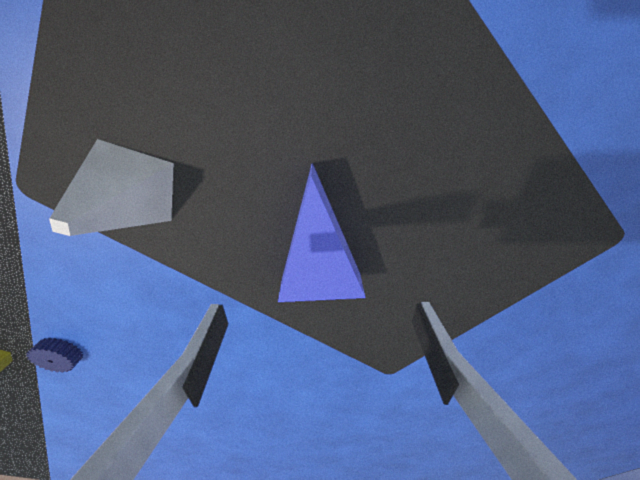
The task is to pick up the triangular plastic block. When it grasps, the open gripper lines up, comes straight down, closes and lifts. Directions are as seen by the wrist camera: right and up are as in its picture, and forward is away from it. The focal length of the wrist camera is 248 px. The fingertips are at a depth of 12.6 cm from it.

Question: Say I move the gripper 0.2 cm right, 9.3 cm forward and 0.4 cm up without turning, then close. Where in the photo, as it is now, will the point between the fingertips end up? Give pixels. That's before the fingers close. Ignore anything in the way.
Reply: [321, 277]

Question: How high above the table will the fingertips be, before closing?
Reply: 0.7 cm

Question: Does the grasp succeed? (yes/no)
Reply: yes
